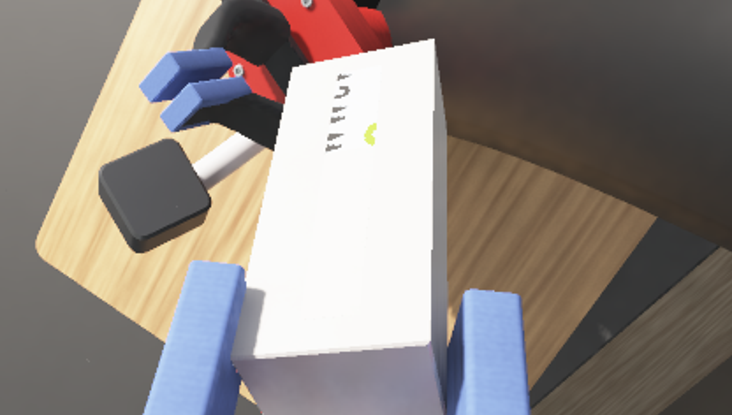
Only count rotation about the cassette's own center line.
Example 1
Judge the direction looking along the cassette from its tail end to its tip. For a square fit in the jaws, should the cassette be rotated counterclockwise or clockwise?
clockwise

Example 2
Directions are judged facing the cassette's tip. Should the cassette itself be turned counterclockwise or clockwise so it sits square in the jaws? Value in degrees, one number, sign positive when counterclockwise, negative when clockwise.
17
